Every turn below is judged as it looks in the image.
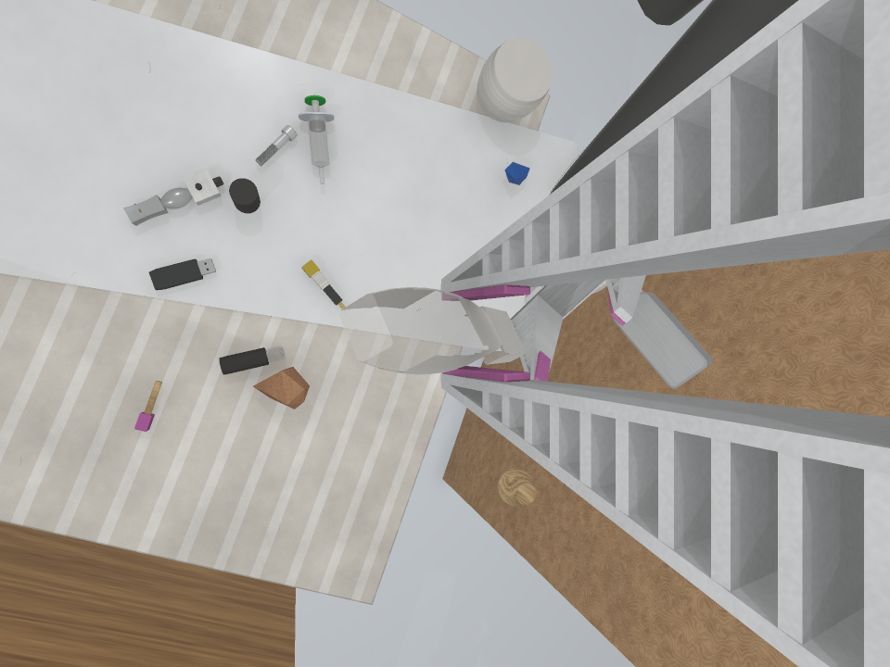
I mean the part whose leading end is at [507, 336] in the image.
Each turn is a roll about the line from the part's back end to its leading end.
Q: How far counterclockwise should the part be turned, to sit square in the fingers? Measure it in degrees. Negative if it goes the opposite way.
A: -27

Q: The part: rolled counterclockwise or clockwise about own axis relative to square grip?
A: Counterclockwise
